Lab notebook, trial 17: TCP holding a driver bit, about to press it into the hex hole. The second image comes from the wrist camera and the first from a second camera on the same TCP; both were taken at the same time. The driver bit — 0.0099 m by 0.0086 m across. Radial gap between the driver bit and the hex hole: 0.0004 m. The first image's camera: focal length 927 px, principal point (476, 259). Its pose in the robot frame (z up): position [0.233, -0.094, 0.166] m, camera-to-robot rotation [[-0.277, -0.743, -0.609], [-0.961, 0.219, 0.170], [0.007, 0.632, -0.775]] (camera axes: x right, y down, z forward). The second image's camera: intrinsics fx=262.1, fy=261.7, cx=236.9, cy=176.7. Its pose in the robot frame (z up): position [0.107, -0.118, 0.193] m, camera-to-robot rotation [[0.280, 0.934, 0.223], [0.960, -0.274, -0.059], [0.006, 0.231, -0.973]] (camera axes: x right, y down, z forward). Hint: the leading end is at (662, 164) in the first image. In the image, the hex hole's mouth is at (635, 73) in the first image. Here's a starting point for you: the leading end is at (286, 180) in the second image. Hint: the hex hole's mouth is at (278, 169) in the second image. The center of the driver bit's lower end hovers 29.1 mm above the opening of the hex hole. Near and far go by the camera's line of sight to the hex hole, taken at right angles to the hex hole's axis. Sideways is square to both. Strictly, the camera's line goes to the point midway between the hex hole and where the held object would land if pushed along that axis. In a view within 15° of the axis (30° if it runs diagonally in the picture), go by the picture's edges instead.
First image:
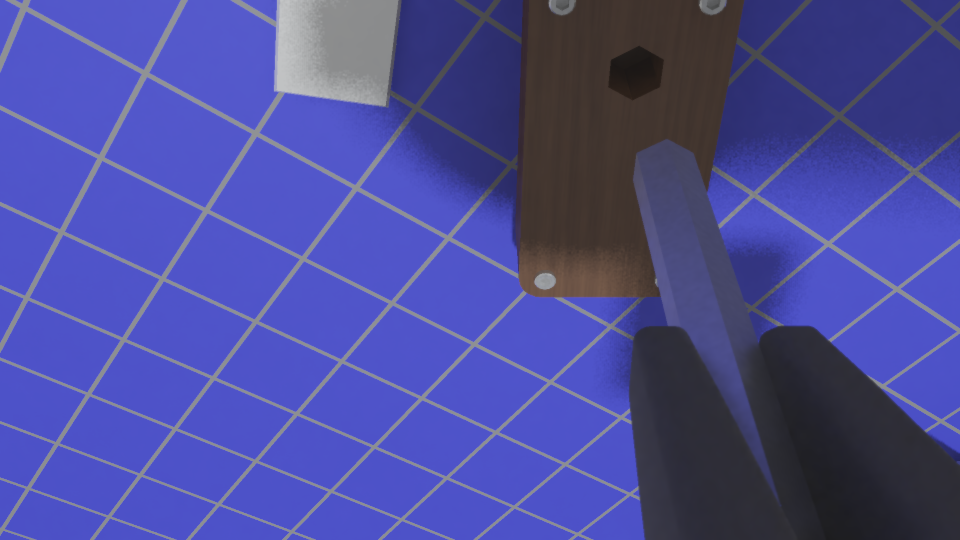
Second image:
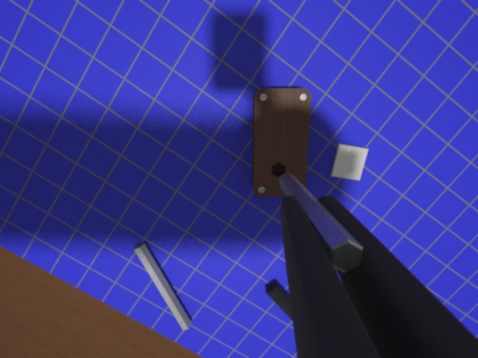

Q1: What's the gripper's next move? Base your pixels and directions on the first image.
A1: It's lined up and straight, so push it straight in.
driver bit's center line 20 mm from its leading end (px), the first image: (685, 245)
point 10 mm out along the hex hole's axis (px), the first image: (644, 101)
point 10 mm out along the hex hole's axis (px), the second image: (280, 173)
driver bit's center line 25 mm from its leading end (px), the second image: (296, 192)
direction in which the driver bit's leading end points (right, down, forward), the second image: [-0.01, -0.23, 0.97]
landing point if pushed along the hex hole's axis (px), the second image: (278, 169)
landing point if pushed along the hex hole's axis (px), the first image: (635, 74)
